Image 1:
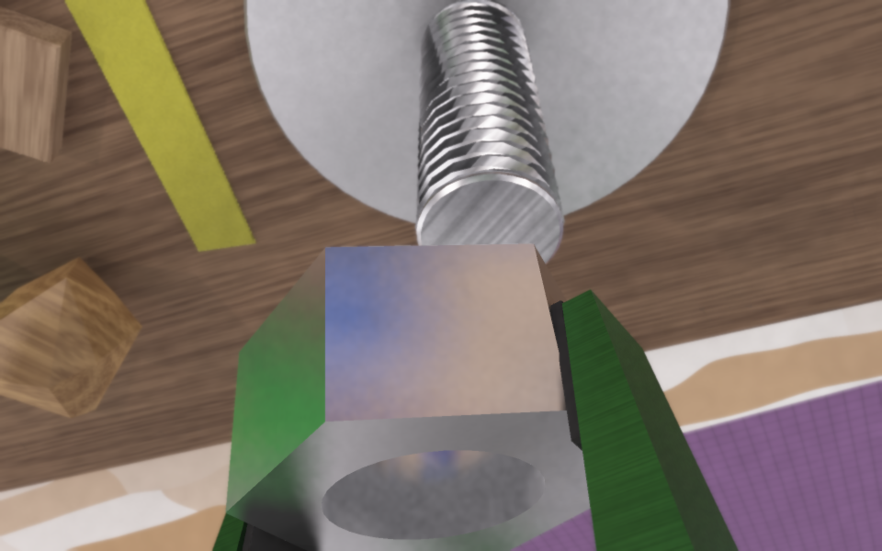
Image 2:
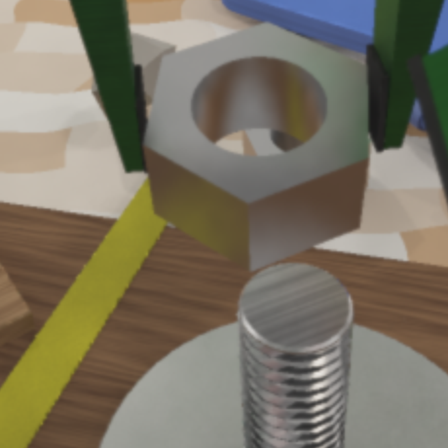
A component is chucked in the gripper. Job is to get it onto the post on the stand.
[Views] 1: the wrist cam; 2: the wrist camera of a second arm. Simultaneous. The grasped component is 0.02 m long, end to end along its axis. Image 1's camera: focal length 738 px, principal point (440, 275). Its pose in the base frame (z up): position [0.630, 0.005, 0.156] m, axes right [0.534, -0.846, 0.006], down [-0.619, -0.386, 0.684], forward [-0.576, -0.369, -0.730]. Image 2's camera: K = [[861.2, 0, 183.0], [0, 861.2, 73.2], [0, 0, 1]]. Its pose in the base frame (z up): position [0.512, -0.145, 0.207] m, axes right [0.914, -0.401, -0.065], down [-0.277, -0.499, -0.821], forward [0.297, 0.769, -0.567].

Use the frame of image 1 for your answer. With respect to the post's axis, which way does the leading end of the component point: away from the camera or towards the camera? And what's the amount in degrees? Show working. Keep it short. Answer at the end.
If it were straight, the component would be seen about 48° from end-on
It's seen about 57° from end-on
Its rear end leans 57 - 48 = 9° away from the camera, so its leading end points towards the camera
=> 9 degrees towards
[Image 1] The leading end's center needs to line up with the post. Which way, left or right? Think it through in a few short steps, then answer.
Leading end at (419, 343), post at (490, 236)
Gap along the axis ≈ 26.4 mm
Pushed straight on, it lands at (422, 213)
Its miss has a component of 66.9 px left
Scale that way ≈ 6.47 px/mm
Offset = 66.9 / 6.47 = 10.3 mm
=> right
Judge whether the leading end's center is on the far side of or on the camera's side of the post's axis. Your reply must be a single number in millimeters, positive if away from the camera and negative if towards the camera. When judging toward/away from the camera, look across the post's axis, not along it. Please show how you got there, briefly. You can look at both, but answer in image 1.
Image 1: leading end at (419, 343), post at (490, 236)
Image 2: leading end at (259, 175), post at (295, 303)
Let g be the gap along the axis, d the offset away from image 1's camera, and s the offset to the right in image 1
s ≈ -10.3 mm
In image 1 it looks 12.7 mm out along the axis: 0.65 g + 0.76 d + 0.05 s = 12.7
In image 2 it looks 23.9 mm out along the axis: 0.65 g - 0.69 d - 0.32 s = 23.9
Solving: g = 26.3 mm, d = -5.1 mm
=> -5.1
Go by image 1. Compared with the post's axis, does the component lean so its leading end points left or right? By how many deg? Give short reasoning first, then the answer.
Leading end at (419, 343)
20 mm back along its center line: (434, 496)
If it were straight, that would be at (417, 484)
The difference has a component of 15.6 px right
At about 9.25 px/mm, that's 15.6 / 9.25 = 1.7 mm
Its rear end leans asin(1.7 / 20) = 5° that way, so its leading end points left
=> 5 degrees left
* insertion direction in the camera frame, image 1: [-0.01, -0.68, 0.73]
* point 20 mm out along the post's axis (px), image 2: (296, 232)
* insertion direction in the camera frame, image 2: [0.06, 0.82, 0.57]
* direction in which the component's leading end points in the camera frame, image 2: [0.07, 0.71, 0.70]
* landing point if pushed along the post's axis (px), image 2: (261, 268)
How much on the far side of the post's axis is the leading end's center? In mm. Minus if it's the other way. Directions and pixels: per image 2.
9.2
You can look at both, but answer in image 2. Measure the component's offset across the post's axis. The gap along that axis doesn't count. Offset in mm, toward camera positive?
-9.2 mm
